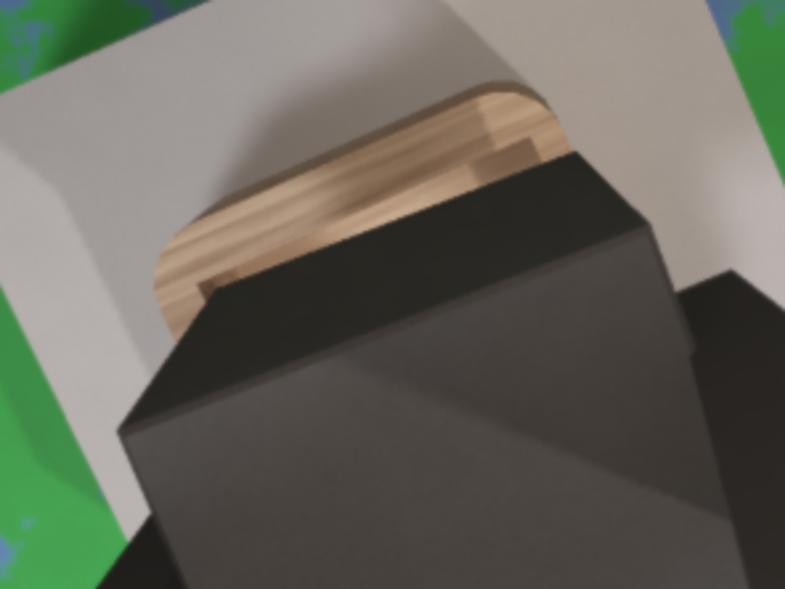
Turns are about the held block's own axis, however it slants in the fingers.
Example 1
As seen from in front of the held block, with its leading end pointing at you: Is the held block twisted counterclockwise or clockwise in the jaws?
Counterclockwise

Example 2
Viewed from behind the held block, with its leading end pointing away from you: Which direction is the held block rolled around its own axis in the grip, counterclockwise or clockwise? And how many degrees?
Clockwise, 4°

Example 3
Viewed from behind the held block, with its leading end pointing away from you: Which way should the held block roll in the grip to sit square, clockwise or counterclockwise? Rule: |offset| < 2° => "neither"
Counterclockwise

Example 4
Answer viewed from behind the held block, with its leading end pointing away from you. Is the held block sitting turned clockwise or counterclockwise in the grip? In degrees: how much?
Clockwise, 4°
